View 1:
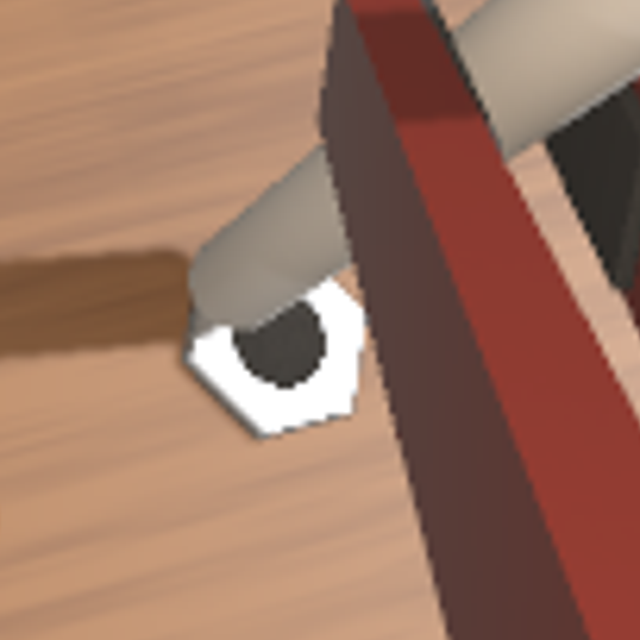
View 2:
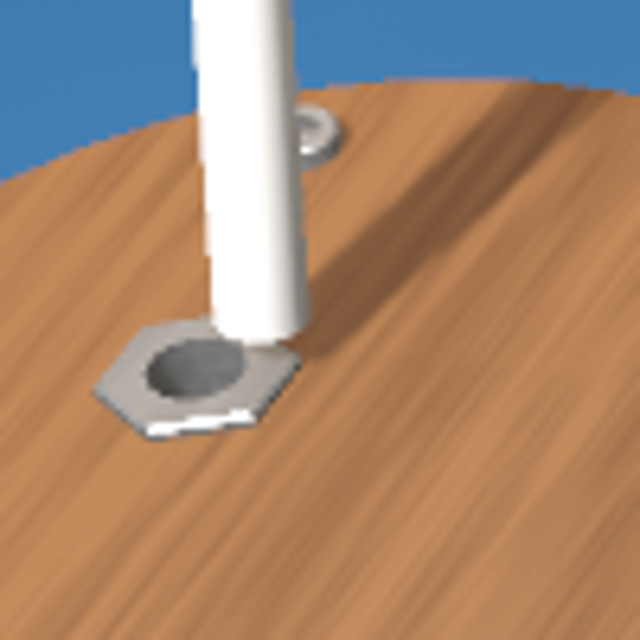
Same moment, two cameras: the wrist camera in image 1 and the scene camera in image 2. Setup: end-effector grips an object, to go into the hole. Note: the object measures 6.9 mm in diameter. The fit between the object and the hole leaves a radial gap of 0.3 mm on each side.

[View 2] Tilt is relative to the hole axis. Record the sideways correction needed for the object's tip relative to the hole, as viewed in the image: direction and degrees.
Right, 7°
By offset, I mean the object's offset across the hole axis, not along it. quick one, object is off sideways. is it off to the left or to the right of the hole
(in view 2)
to the right
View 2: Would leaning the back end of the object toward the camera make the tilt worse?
No
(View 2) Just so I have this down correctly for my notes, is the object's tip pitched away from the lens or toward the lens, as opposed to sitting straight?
Toward
